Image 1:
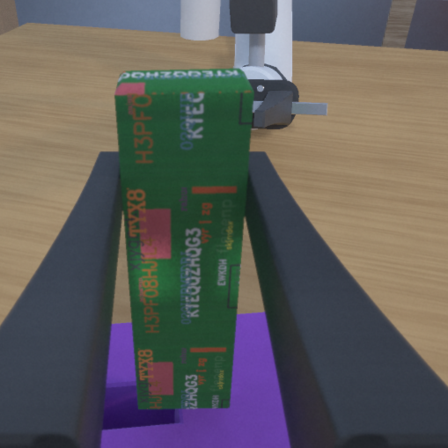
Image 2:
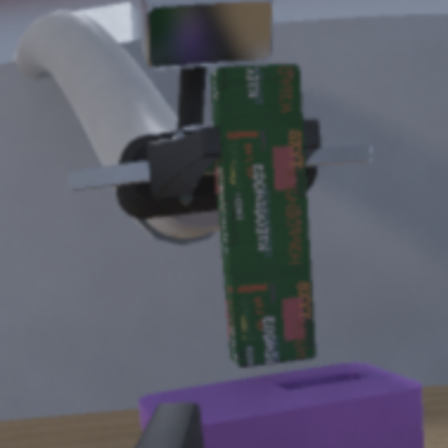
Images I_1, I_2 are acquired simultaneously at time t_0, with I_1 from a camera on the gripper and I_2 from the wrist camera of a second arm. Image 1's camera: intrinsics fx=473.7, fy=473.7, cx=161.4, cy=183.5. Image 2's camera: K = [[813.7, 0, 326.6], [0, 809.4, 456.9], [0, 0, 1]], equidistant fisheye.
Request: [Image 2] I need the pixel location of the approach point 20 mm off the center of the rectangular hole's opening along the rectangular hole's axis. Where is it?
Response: x=316, y=324
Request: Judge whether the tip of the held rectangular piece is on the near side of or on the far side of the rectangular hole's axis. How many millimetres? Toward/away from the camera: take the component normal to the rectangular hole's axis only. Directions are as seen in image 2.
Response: 2.3 mm to the near side
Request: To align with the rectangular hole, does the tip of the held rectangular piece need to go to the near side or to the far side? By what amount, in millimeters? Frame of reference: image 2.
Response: 2.3 mm to the far side
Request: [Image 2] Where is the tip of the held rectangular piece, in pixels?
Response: x=273, y=360
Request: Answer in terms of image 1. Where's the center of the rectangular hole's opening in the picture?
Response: x=133, y=403
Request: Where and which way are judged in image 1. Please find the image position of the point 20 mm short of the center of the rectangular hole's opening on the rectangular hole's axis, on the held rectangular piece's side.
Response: x=131, y=364
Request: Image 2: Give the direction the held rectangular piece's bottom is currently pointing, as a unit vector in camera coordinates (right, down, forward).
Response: [0.05, 0.94, 0.33]
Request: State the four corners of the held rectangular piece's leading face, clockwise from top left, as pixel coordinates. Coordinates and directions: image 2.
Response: x=234, y=361, x=303, y=353, x=312, y=359, x=240, y=368
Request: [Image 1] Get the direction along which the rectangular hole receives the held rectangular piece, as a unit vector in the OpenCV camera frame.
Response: [0.01, 0.85, 0.53]
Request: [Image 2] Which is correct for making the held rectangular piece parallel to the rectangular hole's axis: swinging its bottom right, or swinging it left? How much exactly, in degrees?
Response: 1.2° right
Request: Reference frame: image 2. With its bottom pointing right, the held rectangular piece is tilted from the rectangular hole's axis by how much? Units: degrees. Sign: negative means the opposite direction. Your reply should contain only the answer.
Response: -1.2
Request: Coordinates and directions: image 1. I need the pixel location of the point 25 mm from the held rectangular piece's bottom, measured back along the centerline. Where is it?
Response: x=183, y=336
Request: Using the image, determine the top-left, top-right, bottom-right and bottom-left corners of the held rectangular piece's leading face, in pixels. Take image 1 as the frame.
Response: x=143, y=377, x=221, y=376, x=225, y=407, x=142, y=408
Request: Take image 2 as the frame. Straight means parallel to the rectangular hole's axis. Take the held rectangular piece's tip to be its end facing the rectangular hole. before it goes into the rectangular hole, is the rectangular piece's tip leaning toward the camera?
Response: no
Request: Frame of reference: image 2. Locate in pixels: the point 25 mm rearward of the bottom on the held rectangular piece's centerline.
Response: x=268, y=289
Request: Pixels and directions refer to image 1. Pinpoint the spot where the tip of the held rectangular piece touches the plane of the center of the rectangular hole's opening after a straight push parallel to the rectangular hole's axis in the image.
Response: x=182, y=408
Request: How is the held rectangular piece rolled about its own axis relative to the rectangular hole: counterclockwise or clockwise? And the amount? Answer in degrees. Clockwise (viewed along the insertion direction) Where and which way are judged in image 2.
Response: 5.1° clockwise
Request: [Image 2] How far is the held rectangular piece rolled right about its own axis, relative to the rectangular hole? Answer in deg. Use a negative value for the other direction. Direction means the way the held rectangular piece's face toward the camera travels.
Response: -5.1
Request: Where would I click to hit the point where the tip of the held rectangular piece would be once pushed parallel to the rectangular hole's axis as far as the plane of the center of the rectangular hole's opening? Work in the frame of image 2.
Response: x=275, y=385
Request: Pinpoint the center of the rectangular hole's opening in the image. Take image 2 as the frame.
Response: x=320, y=379
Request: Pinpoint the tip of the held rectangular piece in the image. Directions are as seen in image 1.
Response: x=183, y=391
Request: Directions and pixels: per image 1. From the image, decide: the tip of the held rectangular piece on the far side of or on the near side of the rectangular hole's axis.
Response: near side
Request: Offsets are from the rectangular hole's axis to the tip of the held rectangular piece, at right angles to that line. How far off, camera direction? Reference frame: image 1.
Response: 2.2 mm too close to the camera.
